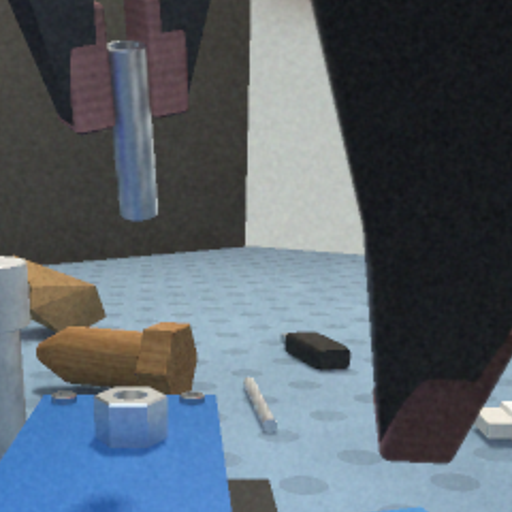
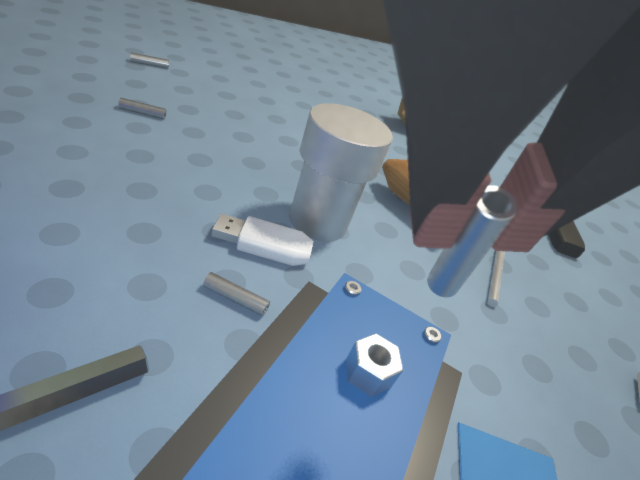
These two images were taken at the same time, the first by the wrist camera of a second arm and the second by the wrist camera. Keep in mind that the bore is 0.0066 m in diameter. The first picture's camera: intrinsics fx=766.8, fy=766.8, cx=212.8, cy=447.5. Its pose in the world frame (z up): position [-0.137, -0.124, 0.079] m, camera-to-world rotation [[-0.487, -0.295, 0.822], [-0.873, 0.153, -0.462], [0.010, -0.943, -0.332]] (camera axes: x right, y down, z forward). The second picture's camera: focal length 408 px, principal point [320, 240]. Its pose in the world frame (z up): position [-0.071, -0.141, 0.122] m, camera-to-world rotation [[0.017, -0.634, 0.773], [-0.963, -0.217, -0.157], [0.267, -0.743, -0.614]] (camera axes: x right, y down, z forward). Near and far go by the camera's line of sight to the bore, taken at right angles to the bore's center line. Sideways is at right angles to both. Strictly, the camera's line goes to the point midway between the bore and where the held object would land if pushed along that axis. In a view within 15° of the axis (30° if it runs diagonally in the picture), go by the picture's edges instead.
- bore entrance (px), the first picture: [130, 394]
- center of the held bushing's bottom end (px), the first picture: [139, 212]
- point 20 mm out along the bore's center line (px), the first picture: [127, 287]
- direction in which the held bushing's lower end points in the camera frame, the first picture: [0.02, 0.76, 0.65]
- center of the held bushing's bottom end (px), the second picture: [443, 282]
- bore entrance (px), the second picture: [379, 354]
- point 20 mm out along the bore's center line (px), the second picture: [411, 304]
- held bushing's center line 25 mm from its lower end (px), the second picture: [494, 203]
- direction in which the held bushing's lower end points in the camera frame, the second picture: [-0.05, 0.54, 0.84]
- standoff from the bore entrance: 33.0 mm
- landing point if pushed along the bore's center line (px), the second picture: [382, 373]
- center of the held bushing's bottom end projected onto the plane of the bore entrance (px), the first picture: [143, 401]
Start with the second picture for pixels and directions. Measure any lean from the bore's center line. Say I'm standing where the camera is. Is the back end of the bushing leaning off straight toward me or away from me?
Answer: Toward
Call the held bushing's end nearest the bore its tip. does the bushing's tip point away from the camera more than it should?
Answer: yes
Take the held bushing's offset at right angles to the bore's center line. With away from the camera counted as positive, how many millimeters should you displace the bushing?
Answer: 4.4 mm
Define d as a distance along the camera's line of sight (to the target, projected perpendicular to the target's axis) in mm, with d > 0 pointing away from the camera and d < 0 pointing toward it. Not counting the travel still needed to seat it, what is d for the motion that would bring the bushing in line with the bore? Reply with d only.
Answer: 4.4
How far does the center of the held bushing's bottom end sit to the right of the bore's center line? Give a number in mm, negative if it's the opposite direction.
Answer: +3.0
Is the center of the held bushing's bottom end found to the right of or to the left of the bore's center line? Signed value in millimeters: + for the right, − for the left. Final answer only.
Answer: +3.0
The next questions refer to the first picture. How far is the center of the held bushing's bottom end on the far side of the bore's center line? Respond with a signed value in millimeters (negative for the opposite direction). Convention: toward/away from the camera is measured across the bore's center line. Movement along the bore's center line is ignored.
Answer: -4.8
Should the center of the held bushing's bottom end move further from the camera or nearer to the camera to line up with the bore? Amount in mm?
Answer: further, 4.8 mm
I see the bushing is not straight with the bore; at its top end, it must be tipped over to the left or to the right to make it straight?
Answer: It must be tipped to the right.
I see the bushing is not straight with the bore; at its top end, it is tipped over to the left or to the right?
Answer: It is tipped to the left.
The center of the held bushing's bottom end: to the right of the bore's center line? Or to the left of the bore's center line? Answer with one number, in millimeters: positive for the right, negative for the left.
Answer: +2.3
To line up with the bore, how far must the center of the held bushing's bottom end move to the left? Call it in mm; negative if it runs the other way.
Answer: +2.3
